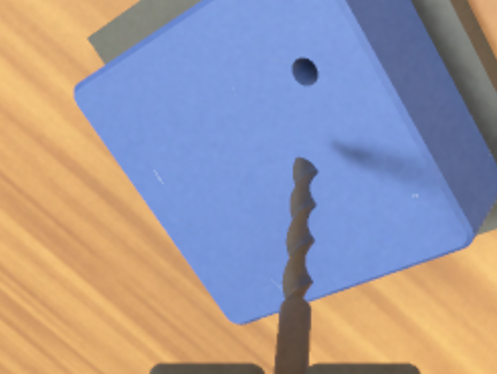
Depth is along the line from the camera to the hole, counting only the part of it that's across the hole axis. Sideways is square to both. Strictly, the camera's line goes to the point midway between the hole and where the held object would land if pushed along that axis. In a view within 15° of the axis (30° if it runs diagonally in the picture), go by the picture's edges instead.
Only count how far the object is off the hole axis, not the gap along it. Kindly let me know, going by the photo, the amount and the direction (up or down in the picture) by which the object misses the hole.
Down, 8.8 mm
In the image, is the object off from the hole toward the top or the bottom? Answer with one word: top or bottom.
bottom
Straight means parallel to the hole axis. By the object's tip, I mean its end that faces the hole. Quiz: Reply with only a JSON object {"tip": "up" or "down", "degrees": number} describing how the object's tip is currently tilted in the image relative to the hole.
{"tip": "up", "degrees": 16}
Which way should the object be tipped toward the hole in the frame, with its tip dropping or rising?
dropping
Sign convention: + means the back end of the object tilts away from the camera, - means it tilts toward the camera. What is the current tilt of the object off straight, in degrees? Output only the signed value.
-16
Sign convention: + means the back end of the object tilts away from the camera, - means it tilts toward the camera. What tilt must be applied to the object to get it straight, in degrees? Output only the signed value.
+16
